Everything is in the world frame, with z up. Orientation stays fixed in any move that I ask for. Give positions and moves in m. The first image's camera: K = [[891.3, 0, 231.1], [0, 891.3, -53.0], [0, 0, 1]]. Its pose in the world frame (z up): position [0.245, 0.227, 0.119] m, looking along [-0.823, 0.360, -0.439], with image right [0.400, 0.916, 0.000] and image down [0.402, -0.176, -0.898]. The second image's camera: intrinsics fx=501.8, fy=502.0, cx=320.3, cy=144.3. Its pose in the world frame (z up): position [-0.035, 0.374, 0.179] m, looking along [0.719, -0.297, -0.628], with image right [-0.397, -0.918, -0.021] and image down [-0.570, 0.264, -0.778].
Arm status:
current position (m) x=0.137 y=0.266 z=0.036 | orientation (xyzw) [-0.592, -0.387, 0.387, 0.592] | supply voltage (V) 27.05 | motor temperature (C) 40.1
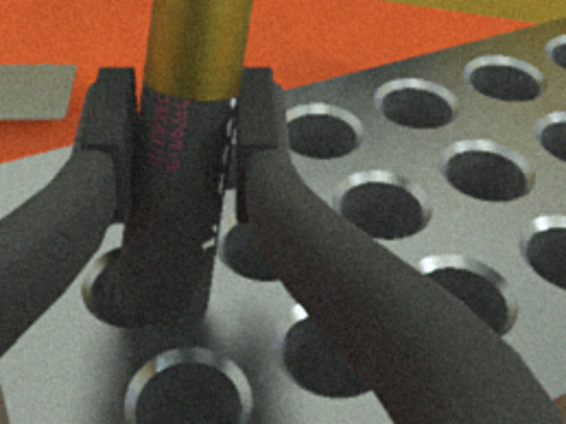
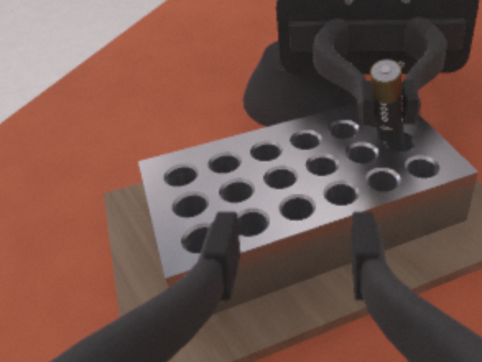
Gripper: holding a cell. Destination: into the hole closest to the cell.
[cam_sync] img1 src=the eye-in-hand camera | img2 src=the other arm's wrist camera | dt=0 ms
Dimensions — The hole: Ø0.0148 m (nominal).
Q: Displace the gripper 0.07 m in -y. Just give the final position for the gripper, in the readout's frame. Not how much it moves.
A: x=0.137 y=0.196 z=0.036
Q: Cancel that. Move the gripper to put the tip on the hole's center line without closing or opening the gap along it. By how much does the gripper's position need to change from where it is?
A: x=-0.007 y=-0.002 z=0.000
